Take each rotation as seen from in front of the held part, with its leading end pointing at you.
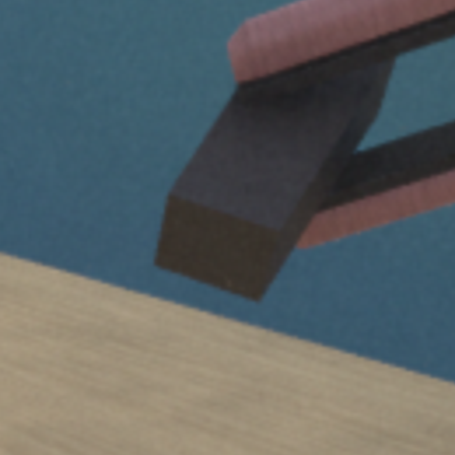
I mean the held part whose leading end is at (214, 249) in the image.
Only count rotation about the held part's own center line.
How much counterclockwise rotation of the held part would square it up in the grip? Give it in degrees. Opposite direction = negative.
22
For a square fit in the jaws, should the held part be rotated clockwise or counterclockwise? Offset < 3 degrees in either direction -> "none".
Counterclockwise
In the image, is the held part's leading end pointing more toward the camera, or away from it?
Toward
